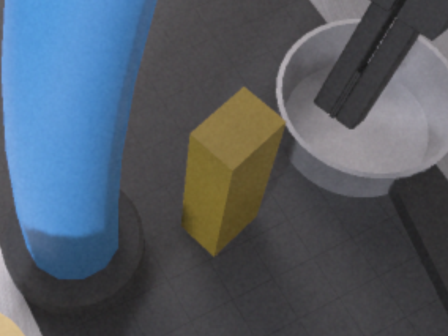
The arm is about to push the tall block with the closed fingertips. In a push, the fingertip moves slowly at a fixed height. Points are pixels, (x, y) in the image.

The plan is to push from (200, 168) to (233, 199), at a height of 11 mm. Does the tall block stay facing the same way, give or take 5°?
No
